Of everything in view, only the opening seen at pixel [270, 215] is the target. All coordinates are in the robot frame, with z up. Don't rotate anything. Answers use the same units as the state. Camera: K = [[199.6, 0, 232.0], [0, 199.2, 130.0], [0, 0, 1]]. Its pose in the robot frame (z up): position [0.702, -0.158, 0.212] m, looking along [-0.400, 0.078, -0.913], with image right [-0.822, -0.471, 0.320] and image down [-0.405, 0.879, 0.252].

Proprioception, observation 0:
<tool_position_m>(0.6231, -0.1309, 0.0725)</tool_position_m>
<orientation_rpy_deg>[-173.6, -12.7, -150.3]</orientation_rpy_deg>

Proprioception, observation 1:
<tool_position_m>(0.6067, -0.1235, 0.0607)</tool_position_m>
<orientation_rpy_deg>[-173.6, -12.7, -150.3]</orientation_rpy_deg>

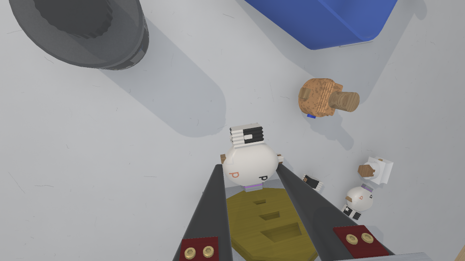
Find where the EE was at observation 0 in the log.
(0.6231, -0.1309, 0.0725)
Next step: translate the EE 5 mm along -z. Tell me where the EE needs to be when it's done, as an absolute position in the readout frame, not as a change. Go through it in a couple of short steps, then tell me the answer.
Now at (0.6067, -0.1235, 0.0607)
Move by (0.0000, 0.0000, -0.0050)
x: 0.6067 + 0.0000 = 0.6067
y: -0.1235 + 0.0000 = -0.1235
z: 0.0607 - 0.0050 = 0.0557
=> (0.6067, -0.1235, 0.0557)
